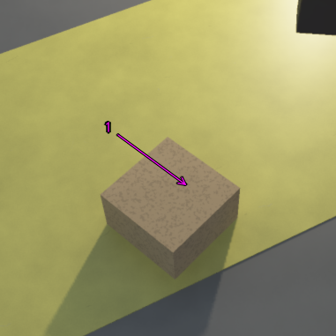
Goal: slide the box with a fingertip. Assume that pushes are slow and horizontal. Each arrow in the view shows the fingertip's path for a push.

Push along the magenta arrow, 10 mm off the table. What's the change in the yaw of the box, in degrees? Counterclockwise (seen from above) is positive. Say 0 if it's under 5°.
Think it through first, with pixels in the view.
The push goes from [117, 134] to [185, 184].
In the view, it goes mostly right.
The center of mass is at [171, 206]. Projected to the push's height, it's at [171, 213].
The push's line passes above the center of mass.
Pushing right, above the center of mass, turns it clockwise.
Answer: -33
